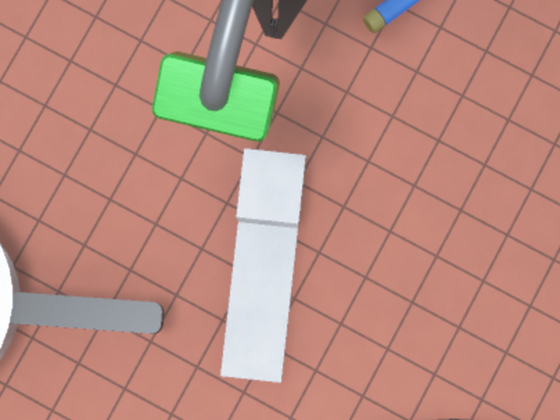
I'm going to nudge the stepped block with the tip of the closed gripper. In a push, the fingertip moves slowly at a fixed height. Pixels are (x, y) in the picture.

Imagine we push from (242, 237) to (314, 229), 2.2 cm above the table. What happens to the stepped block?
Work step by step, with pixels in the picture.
In the picture, it goes mostly right.
The center of mass is at (266, 235).
The push's line passes through the center of mass.
Pushing right, through the center of mass, slides it with almost no turn.
Answer: It slides along with almost no turn.
